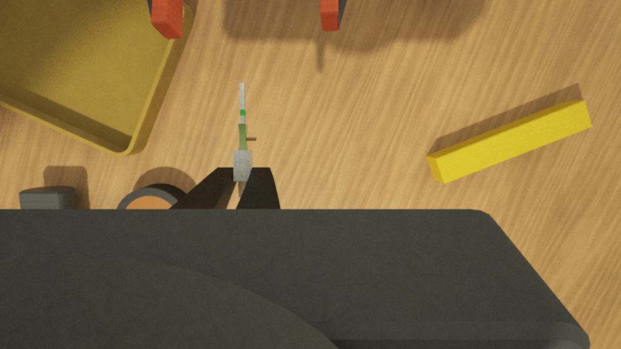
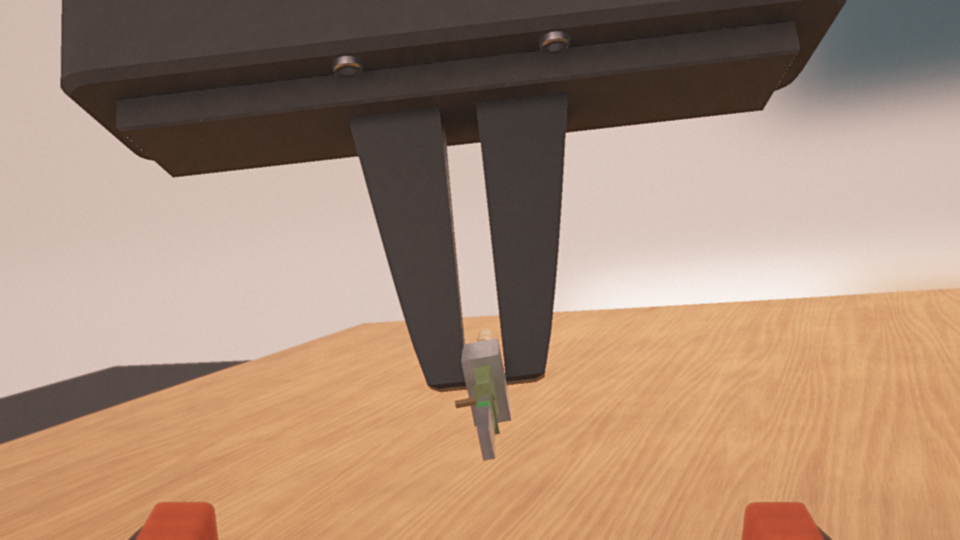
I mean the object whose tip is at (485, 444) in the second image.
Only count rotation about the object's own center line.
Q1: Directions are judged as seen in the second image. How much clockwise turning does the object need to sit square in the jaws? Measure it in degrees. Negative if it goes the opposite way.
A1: 4
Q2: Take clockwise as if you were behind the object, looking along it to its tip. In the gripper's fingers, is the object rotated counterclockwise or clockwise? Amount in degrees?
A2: Clockwise, 4°
